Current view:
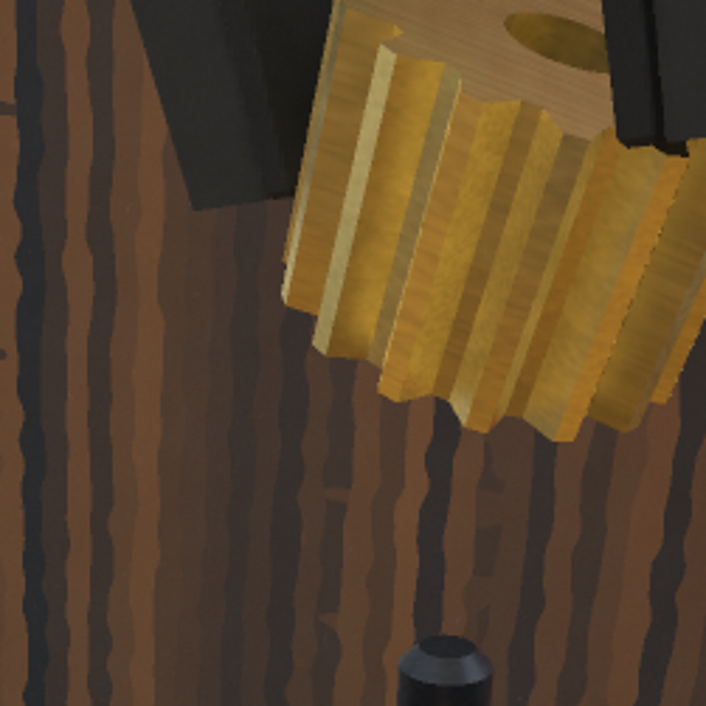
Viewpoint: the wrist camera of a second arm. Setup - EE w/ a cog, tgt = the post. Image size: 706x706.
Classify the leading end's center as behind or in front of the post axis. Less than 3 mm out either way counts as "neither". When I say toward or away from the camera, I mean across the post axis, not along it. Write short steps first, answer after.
Leading end at (480, 318), post at (447, 646)
Gap along the axis ≈ 23.6 mm
Pushed straight on, it lands at (459, 651)
Its miss has a component of 4.4 px toward the viewer
Scale that way ≈ 5.59 px/mm
Offset = 4.4 / 5.59 = 0.8 mm
Final answer: neither
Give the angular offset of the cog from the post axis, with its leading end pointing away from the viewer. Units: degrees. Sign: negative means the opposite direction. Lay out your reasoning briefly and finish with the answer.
If it were straight, the cog would be seen about 79° from end-on
It's seen about 63° from end-on
Its tail end leans 79 - 63 = 16° toward the viewer, so its leading end points away from the viewer
Final answer: +16
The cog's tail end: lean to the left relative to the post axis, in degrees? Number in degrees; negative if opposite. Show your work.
Leading end at (480, 318)
10 mm back along its center line: (529, 167)
If it were straight, that would be at (490, 149)
The difference has a component of 38.7 px to the right
At about 16.65 px/mm, that's 38.7 / 16.65 = 2.3 mm
Its tail end leans asin(2.3 / 10) = 13° that way, so its leading end points to the left
Final answer: -13
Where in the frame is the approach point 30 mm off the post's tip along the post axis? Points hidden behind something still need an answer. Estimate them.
(471, 210)
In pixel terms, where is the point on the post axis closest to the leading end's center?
(465, 315)
